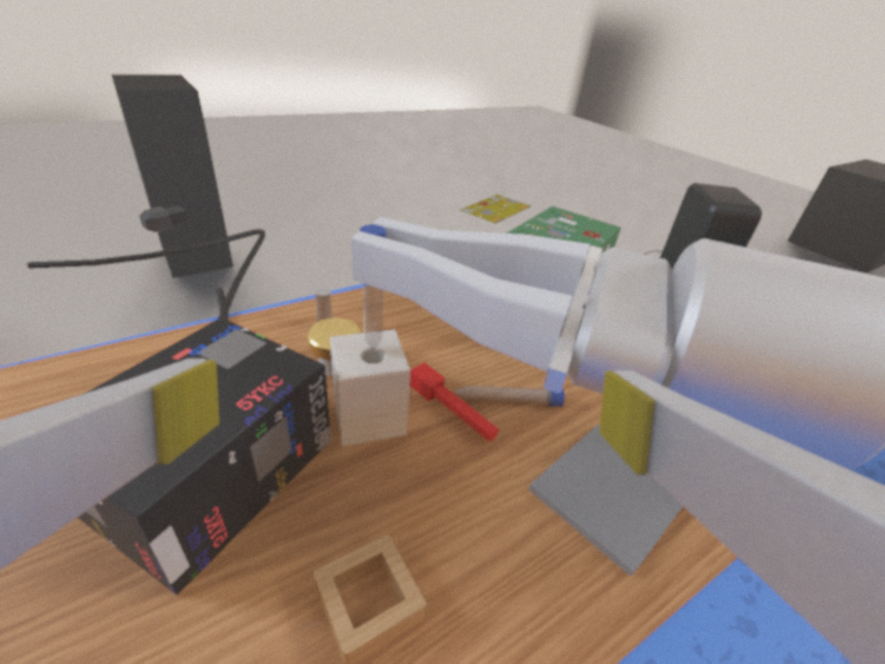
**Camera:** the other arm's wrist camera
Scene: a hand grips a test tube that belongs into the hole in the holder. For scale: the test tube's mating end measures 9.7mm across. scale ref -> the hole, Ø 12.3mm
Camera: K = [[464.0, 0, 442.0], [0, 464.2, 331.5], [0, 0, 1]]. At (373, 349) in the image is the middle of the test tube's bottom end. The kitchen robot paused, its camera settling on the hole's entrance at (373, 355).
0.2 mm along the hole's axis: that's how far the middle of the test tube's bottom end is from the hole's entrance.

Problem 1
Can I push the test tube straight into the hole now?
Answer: No. Move the test tube 0.49 cm closer to the camera. Then slide it straight in.
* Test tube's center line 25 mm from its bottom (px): (373, 311)
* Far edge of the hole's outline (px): (373, 348)
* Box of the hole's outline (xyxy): [361, 348, 384, 362]
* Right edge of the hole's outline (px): (384, 355)
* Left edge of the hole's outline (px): (361, 355)
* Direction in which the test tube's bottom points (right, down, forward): [-0.08, 0.81, 0.58]
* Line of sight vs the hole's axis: 51°
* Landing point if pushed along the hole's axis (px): (373, 349)
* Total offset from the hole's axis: 0.49 cm
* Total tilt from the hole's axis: 0°
